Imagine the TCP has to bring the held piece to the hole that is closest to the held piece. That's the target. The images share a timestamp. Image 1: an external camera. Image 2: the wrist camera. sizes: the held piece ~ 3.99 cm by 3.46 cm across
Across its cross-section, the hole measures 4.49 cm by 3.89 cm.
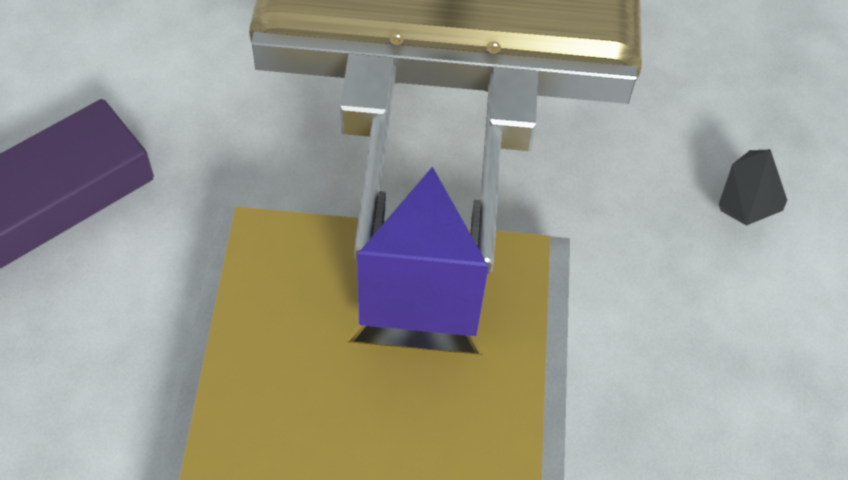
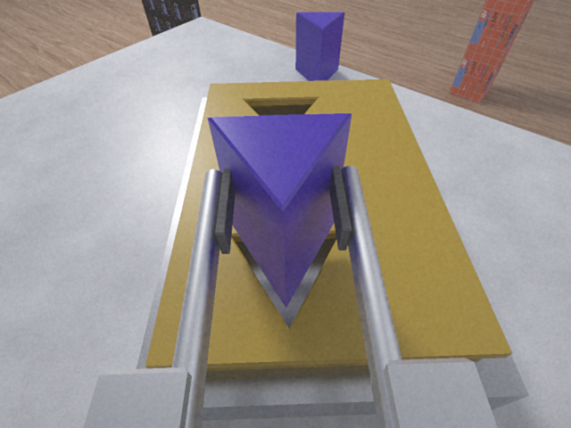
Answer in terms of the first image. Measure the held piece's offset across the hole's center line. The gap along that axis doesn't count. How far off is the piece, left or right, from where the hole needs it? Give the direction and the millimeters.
1 mm right
